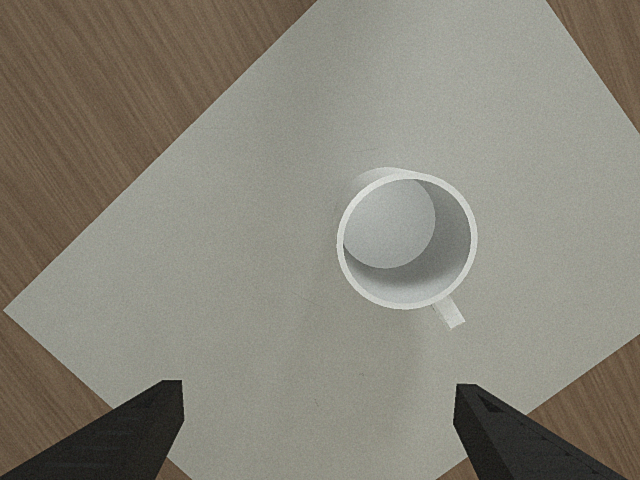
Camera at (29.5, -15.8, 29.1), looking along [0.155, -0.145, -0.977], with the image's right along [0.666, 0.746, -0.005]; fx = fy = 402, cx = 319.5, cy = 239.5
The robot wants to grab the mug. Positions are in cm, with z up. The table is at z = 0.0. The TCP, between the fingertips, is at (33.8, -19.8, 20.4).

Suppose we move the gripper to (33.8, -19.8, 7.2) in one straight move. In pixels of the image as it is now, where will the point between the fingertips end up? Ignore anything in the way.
(320, 260)

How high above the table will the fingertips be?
7.2 cm

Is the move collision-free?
Yes
